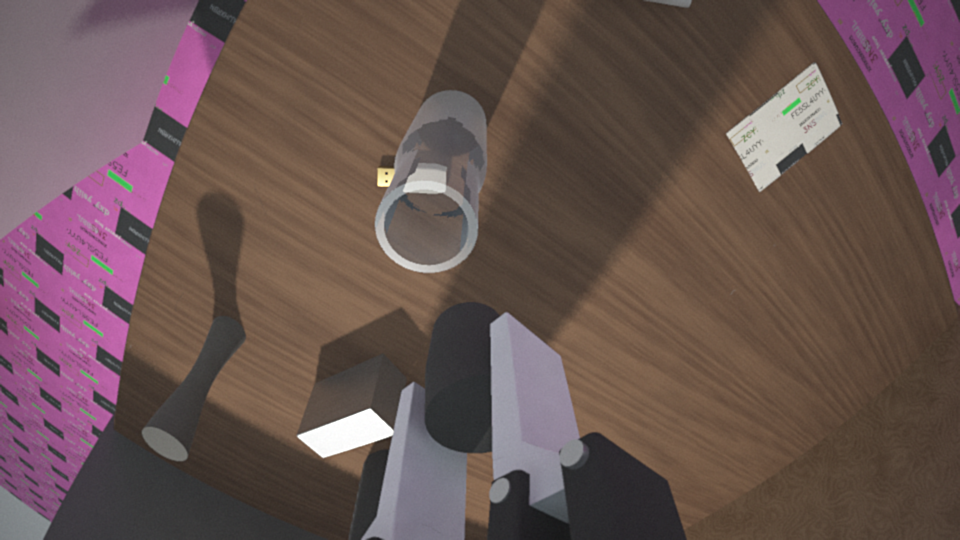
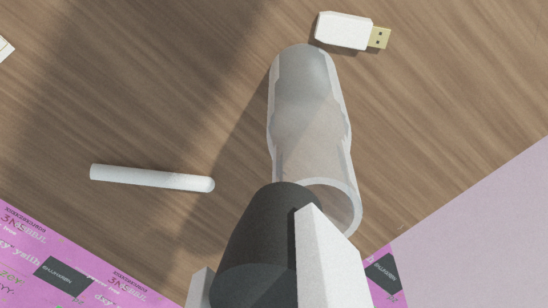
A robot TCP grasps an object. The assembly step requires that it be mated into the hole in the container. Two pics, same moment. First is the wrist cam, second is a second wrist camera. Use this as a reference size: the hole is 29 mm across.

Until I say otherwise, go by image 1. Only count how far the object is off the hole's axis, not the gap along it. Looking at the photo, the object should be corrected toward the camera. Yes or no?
Yes
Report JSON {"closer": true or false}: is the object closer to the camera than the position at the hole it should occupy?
{"closer": false}
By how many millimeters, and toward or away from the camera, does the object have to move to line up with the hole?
19.8 mm toward the camera.
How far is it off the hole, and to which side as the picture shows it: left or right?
17.8 mm to the right
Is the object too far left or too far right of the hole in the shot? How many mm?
Right, 17.8 mm
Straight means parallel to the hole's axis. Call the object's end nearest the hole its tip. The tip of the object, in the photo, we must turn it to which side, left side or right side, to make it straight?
right
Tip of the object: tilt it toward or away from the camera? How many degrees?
Toward, 3°
